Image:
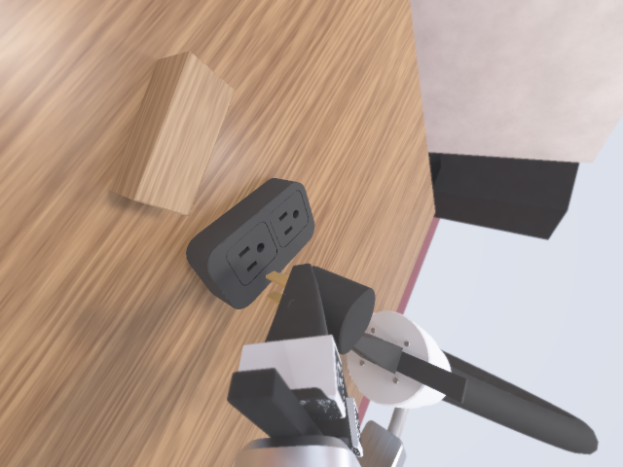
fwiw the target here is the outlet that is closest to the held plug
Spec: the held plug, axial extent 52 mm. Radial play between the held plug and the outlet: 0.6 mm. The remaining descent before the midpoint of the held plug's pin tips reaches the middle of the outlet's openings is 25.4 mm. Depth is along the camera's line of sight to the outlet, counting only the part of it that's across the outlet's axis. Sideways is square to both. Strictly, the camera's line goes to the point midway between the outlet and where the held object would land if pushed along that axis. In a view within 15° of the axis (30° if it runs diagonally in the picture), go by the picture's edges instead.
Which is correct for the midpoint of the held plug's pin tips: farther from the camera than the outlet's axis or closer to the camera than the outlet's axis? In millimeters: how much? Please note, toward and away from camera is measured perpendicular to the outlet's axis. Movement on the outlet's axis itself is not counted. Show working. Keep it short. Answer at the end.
Tip at (276, 280), outlet at (254, 253)
Gap along the axis ≈ 25.4 mm
Pushed straight in, it lands at (246, 265)
Its miss has a component of 1.2 px closer to the camera
Scale that way ≈ 1.16 px/mm
Offset = 1.2 / 1.16 = 1.0 mm
Final answer: 1.0 mm closer
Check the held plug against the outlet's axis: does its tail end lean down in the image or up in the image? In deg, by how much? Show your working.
Tip at (276, 280)
50 mm back along its center line: (356, 319)
If it were straight, that would be at (355, 319)
The difference has a component of 0.3 px down in the image
At about 2.28 px/mm, that's 0.3 / 2.28 = 0.1 mm
Its tail end leans asin(0.1 / 50) = 0° that way
Final answer: 0°
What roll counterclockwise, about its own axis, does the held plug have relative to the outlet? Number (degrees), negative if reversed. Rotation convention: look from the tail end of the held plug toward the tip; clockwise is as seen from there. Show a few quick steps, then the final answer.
Across its tip, its midline runs from (276, 269) to (276, 291)
Matched to the outlet, that would run from (272, 272) to (280, 288)
So it's rolled about 23° clockwise
Final answer: -23
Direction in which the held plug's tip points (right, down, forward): [-0.79, -0.25, 0.55]
